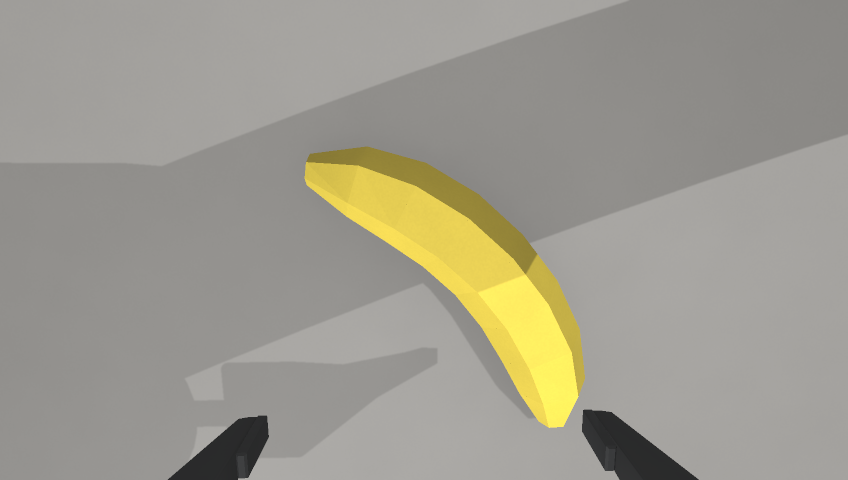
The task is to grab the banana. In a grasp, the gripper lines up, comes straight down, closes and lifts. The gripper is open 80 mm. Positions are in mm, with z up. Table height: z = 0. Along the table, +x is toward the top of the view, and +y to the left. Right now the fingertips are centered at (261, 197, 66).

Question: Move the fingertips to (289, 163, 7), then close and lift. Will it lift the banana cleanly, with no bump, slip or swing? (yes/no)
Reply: yes

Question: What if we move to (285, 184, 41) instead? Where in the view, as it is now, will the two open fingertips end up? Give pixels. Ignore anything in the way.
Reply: (332, 306) and (603, 302)

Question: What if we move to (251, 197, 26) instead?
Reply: (305, 387) and (540, 383)

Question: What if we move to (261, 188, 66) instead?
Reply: (305, 425) and (617, 419)

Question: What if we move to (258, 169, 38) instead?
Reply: (386, 387) and (641, 382)

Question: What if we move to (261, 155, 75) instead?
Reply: (436, 446) and (771, 440)

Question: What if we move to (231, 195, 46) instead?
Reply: (299, 479) and (560, 474)
